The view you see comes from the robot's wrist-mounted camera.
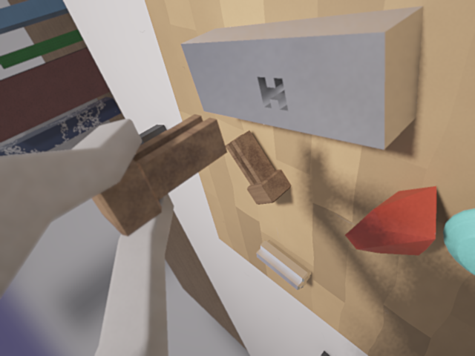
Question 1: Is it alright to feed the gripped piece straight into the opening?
Yes. It's lined up and straight, so slide it straight in.

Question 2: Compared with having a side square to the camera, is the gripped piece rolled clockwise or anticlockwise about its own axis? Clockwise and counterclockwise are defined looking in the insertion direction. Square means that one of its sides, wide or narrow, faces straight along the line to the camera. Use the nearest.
clockwise

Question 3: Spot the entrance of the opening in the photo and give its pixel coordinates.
[272, 93]

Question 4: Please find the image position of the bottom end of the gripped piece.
[210, 133]

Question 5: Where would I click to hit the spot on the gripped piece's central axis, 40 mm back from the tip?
[111, 195]

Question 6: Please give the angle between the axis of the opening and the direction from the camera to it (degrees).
49 degrees

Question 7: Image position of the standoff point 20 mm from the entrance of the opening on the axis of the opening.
[238, 115]

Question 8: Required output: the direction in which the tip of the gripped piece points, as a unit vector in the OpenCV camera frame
[0.71, -0.53, 0.45]

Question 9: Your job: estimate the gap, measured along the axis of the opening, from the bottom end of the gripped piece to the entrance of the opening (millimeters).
33.7 mm

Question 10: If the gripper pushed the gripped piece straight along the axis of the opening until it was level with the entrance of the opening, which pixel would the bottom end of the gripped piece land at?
[272, 93]
